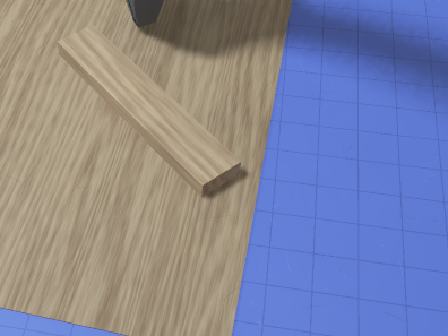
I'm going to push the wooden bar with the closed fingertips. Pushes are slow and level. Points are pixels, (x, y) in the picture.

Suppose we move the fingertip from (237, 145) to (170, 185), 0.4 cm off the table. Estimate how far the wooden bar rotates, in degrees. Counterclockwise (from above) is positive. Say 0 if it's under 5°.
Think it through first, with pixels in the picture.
In the picture, it goes mostly left.
The center of mass is at (142, 103).
The push's line passes below the center of mass.
Pushing left, below the center of mass, turns it clockwise.
Answer: -28
